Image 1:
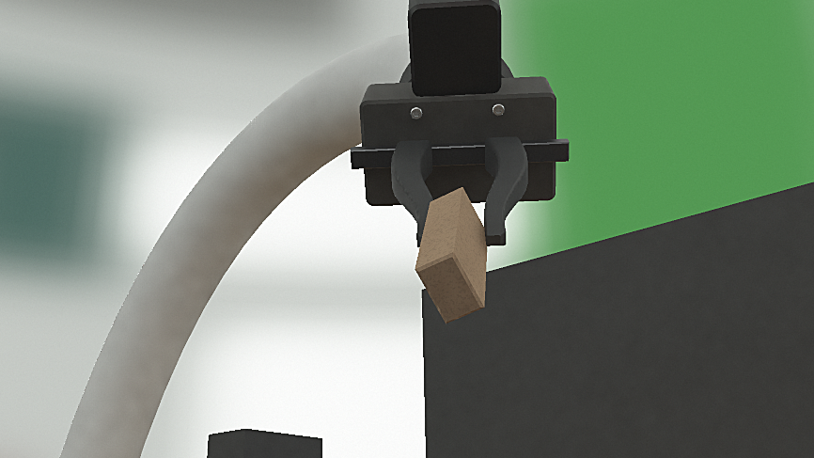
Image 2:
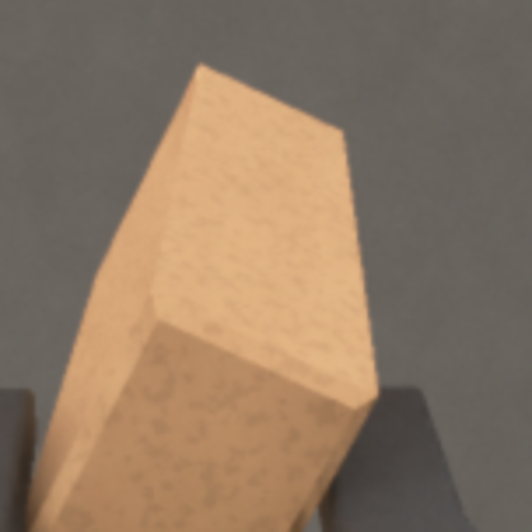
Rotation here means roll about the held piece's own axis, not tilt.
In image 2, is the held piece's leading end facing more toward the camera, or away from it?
away
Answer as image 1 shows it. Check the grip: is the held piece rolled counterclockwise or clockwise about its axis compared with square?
counterclockwise
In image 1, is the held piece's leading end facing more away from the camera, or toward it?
toward
